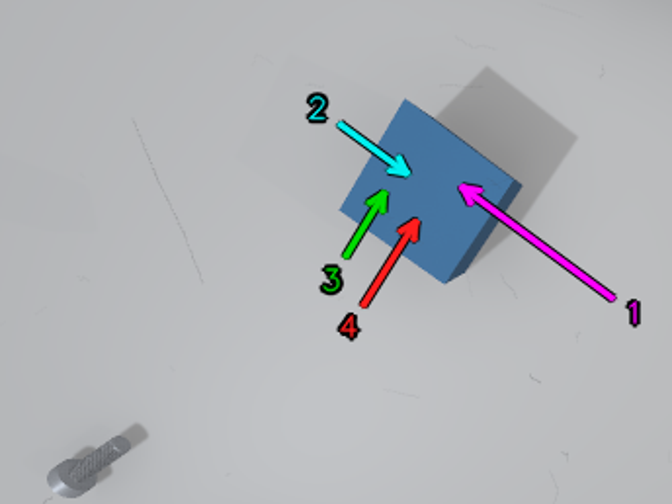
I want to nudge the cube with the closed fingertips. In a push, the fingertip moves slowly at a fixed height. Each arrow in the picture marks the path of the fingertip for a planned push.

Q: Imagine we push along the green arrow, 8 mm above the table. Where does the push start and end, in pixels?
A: From (346, 256) to (383, 193)

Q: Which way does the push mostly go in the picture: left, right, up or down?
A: up

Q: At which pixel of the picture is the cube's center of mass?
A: (438, 196)

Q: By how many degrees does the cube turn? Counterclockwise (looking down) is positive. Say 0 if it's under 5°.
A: -26
